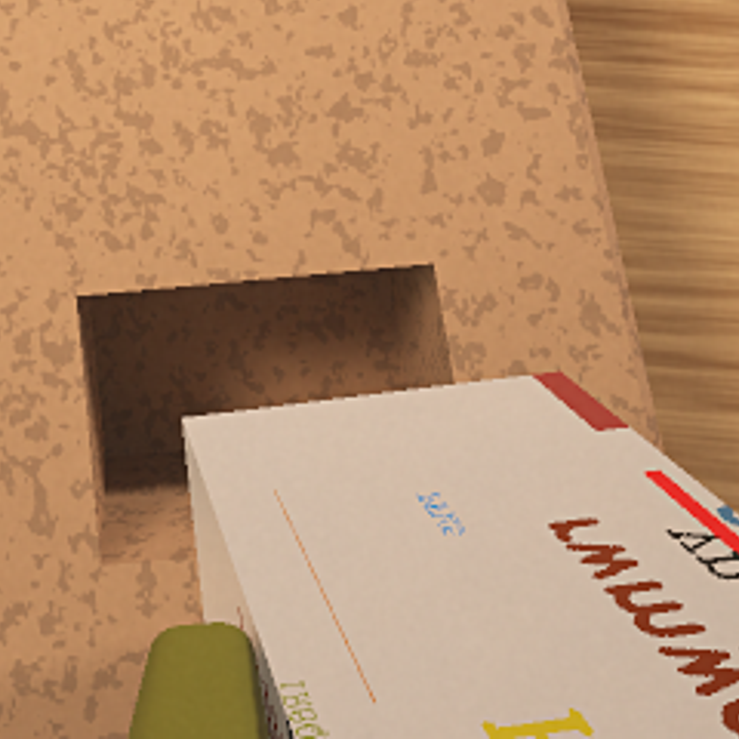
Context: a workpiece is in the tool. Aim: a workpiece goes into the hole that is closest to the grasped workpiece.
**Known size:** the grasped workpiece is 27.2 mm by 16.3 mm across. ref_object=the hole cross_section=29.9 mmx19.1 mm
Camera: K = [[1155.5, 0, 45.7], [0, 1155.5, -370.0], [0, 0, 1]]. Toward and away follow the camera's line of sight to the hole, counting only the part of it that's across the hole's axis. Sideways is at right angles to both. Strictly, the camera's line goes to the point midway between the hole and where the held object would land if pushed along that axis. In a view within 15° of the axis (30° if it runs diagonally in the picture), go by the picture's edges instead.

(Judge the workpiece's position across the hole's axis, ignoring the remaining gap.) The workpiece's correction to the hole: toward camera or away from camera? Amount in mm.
Toward camera, 4.7 mm.
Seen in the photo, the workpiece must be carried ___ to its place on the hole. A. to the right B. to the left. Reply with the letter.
B
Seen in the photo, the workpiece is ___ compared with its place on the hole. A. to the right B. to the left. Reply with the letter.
A
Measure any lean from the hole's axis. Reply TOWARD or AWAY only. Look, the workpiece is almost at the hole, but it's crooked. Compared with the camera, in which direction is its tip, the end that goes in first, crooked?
TOWARD
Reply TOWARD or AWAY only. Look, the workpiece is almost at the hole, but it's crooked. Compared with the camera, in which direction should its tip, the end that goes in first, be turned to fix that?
AWAY
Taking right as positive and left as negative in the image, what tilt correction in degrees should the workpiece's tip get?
4°
